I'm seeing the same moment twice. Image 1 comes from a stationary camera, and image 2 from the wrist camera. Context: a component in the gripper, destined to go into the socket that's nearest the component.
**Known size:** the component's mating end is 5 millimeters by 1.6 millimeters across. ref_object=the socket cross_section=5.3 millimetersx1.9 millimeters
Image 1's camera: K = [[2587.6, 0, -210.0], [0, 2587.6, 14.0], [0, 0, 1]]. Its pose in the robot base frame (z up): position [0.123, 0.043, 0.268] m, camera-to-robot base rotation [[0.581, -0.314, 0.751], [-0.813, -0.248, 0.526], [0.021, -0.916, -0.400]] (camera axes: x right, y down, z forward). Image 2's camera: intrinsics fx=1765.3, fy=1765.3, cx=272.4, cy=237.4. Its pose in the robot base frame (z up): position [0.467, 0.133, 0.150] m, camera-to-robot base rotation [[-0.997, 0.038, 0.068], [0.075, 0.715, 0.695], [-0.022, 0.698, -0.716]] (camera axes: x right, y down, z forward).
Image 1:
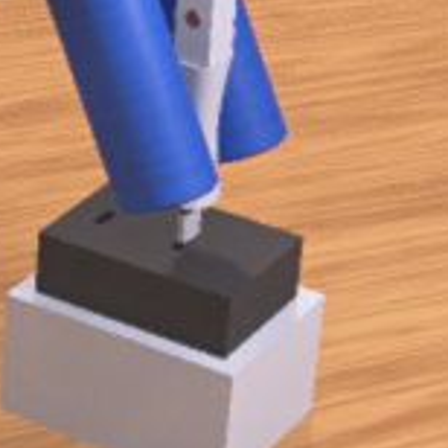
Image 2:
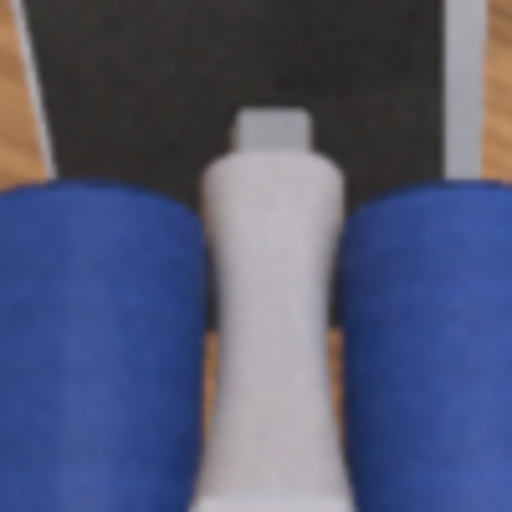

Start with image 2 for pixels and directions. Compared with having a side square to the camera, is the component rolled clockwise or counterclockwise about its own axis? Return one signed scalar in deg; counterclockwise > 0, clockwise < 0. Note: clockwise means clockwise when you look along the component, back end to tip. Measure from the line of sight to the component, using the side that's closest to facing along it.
0.0

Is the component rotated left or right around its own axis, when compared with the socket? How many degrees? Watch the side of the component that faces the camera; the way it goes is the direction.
Right, 3.5 deg

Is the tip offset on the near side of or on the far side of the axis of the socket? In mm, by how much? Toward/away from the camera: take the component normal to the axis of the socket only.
Near side, 1.2 mm

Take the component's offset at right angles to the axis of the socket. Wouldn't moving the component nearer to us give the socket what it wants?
No

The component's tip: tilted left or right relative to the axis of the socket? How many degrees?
Left, 1.3 deg
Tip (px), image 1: [188, 236]
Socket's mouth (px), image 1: [181, 243]
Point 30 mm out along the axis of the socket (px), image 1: [196, 81]
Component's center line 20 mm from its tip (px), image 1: [196, 129]
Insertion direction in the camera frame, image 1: [-0.02, 0.92, 0.40]
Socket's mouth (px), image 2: [271, 115]
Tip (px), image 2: [272, 119]
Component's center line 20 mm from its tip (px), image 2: [272, 348]
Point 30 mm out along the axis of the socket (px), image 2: [259, 474]
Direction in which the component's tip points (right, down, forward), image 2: [0.00, -0.70, 0.71]
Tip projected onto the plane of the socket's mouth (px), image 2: [273, 101]
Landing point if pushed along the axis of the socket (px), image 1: [187, 246]
